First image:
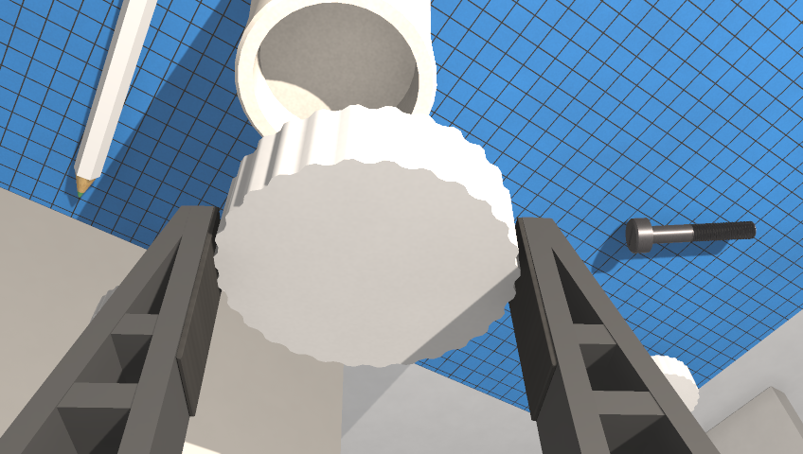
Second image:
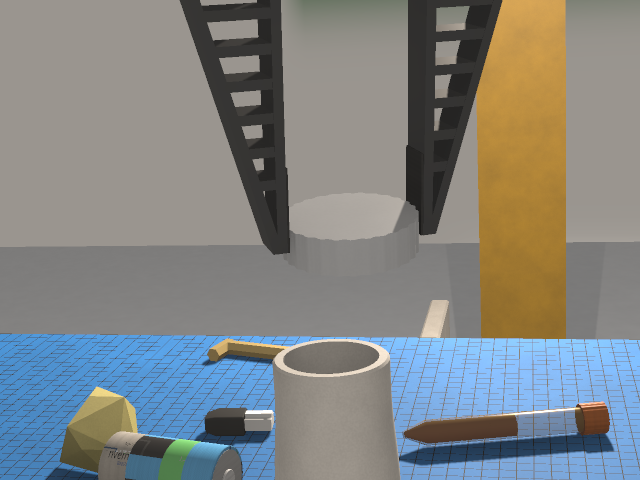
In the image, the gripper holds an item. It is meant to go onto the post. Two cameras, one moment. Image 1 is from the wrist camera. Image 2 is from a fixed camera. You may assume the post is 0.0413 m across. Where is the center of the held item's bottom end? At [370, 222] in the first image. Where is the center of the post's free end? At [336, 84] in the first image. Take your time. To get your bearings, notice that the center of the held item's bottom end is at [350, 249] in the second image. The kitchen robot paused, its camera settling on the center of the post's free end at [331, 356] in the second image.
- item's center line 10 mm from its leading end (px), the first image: [367, 267]
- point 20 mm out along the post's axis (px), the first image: [332, 131]
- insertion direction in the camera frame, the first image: [-0.04, -0.59, 0.80]
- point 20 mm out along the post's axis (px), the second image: [328, 302]
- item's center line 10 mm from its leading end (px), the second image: [349, 221]
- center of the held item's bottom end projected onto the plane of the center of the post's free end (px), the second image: [355, 359]
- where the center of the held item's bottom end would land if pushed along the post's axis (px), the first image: [369, 113]

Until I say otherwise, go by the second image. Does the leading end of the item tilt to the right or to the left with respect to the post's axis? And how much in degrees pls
0°

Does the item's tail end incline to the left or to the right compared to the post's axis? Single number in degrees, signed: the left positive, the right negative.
0

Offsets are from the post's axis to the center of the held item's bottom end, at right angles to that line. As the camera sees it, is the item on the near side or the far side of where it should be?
the near side

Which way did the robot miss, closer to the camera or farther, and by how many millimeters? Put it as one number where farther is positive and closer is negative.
-3.6 mm

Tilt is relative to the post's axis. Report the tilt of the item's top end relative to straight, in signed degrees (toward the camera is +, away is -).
+8°

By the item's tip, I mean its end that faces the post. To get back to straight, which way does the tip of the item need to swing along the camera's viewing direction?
Toward the camera

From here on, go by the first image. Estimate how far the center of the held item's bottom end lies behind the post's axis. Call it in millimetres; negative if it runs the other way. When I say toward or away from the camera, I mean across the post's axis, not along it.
6.2
